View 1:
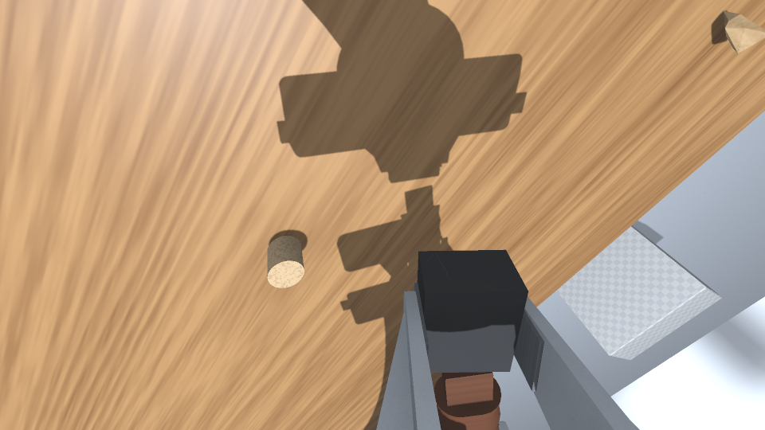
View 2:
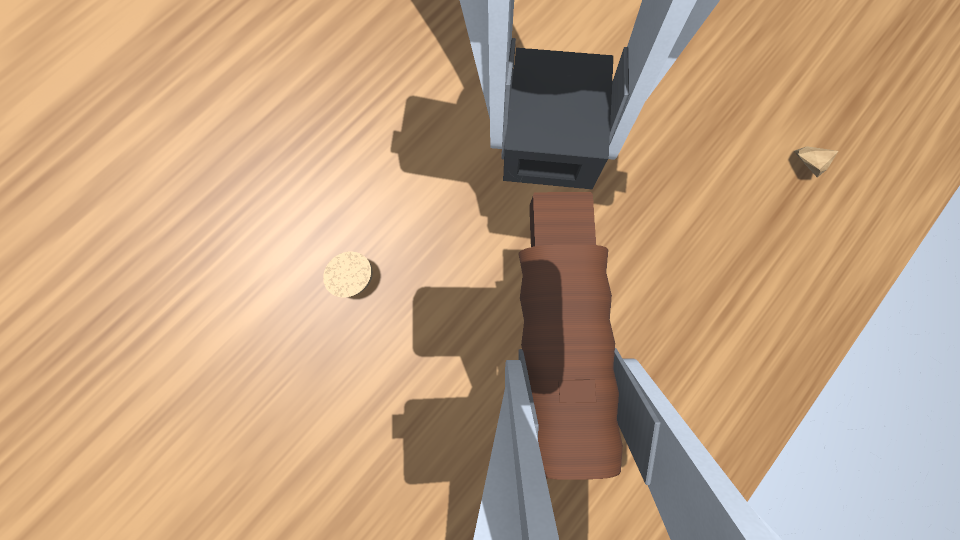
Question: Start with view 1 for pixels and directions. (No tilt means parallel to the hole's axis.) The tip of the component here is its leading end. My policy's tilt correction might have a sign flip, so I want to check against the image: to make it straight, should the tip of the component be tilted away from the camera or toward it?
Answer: The tip should be tilted away from the camera.

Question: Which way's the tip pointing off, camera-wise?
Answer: Toward the camera.

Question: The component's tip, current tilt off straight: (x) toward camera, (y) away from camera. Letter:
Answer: x

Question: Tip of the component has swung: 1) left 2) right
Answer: 1

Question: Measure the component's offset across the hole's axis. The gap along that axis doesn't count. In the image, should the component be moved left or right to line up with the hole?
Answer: Left

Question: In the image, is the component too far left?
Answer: No

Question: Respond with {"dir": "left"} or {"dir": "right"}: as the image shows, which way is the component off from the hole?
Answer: {"dir": "right"}
